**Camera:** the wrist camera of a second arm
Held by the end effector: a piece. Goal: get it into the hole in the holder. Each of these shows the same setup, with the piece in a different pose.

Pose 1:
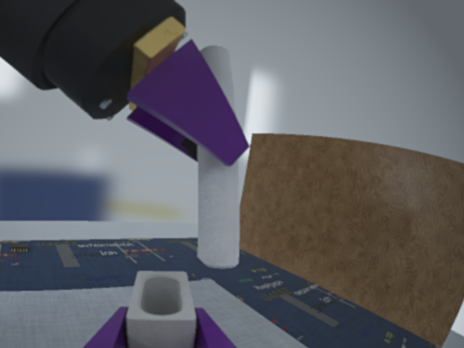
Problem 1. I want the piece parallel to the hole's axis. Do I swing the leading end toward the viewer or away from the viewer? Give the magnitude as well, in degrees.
away, 10°
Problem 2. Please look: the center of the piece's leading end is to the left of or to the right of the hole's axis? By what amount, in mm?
right, 21.7 mm
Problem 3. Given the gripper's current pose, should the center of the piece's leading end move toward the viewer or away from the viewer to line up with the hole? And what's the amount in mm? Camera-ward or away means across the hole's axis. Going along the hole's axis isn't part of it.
toward, 21.2 mm
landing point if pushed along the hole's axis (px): (215, 273)

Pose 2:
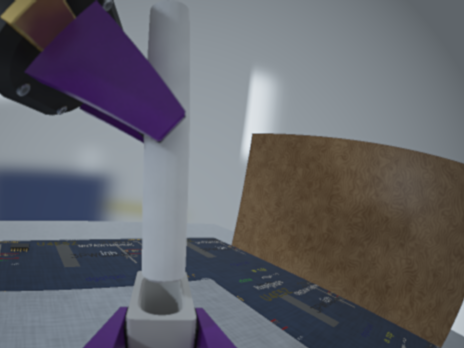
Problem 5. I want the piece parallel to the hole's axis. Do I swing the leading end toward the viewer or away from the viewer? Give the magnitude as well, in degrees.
away, 3°
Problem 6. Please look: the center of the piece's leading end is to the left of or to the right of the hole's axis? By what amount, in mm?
right, 0.6 mm
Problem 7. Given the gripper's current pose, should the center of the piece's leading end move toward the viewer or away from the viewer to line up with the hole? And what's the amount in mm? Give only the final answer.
toward, 2.3 mm
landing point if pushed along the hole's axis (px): (163, 288)

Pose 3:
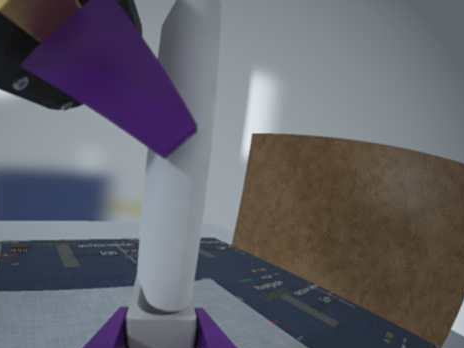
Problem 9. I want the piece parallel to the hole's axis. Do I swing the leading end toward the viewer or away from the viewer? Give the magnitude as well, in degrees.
toward, 1°
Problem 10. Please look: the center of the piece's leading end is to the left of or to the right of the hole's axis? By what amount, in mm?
left, 0.2 mm
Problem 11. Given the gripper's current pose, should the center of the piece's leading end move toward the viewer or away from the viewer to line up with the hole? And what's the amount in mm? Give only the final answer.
away, 4.6 mm
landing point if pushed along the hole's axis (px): (161, 296)
